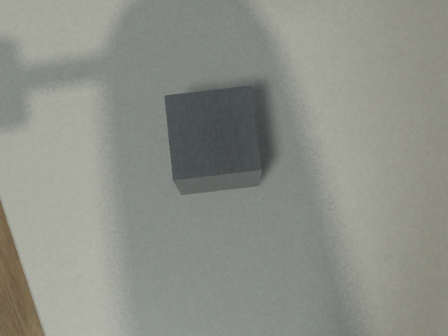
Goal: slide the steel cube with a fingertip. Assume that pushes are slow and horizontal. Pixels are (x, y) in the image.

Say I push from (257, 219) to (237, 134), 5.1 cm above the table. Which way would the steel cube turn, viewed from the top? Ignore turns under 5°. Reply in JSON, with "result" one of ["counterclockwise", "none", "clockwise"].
{"result": "counterclockwise"}
